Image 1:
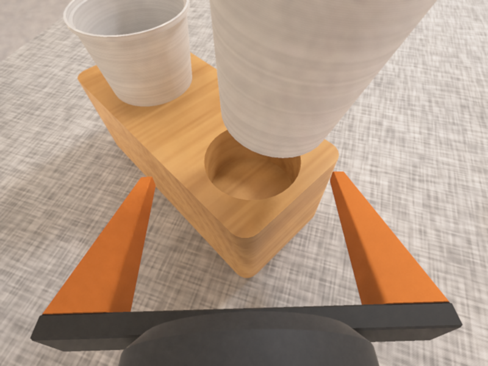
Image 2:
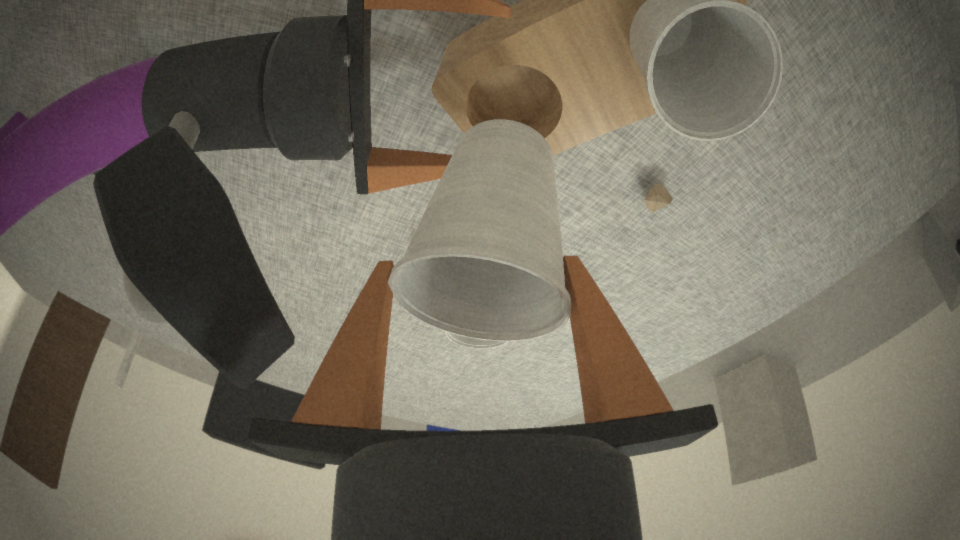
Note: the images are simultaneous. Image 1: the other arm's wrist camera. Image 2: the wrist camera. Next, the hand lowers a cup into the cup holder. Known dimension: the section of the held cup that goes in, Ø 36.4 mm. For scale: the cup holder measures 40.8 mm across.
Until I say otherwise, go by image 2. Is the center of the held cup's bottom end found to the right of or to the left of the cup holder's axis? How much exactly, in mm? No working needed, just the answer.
4.7 mm left
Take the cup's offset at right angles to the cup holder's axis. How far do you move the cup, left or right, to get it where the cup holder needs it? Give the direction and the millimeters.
4.7 mm right
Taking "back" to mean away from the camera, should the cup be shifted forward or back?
forward
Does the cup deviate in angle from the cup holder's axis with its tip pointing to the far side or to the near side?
near side
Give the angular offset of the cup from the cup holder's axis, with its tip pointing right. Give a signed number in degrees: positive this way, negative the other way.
+7.2
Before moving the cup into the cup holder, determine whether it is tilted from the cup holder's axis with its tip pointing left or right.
right
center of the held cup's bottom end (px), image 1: (275, 111)
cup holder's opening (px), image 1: (252, 158)
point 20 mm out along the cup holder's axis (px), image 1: (252, 123)
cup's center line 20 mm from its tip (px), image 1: (291, 59)
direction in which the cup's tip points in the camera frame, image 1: [-0.11, 0.47, 0.87]
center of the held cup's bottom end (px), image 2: (504, 158)
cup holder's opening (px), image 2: (514, 108)
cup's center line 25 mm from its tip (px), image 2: (495, 207)
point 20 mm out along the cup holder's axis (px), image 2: (516, 132)
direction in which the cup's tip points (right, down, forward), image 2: [0.16, -0.84, 0.51]
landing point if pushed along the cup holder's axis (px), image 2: (504, 122)
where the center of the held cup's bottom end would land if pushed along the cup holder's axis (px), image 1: (270, 163)
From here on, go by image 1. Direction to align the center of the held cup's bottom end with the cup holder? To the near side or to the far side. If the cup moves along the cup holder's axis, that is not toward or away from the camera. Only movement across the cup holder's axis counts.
far side
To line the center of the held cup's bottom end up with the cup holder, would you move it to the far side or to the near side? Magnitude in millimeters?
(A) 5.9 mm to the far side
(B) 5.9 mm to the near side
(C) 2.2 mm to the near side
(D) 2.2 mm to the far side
D
